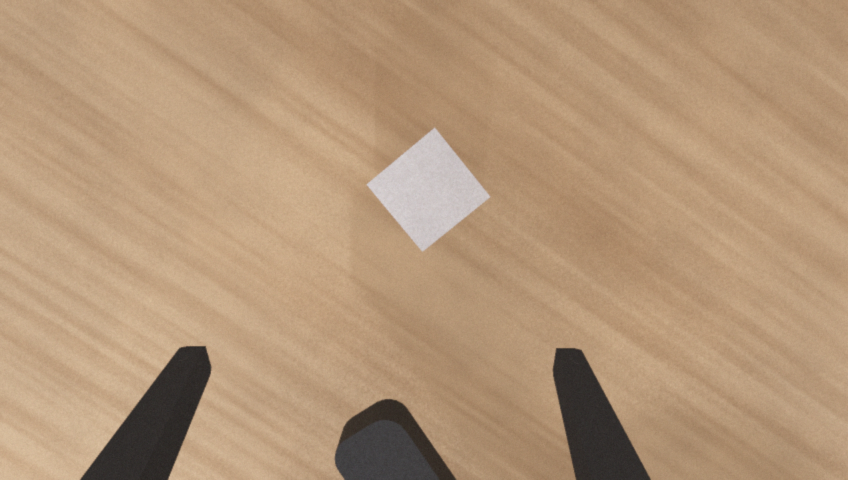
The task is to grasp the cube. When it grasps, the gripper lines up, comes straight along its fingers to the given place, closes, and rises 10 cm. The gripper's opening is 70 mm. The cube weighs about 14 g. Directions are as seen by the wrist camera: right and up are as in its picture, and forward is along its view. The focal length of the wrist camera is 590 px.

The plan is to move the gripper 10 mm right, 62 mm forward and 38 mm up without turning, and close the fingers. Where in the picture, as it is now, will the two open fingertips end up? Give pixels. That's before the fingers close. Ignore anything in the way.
(314, 194) and (541, 194)

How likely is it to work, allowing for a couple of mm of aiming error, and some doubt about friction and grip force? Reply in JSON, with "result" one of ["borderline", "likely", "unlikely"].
{"result": "borderline"}

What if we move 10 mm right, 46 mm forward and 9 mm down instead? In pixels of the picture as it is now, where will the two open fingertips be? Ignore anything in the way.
(305, 356) and (554, 357)

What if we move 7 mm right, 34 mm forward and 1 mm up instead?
(282, 327) and (551, 328)

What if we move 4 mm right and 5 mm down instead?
(226, 379) and (571, 381)

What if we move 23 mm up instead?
(208, 243) and (553, 245)

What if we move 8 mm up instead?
(208, 316) and (554, 318)
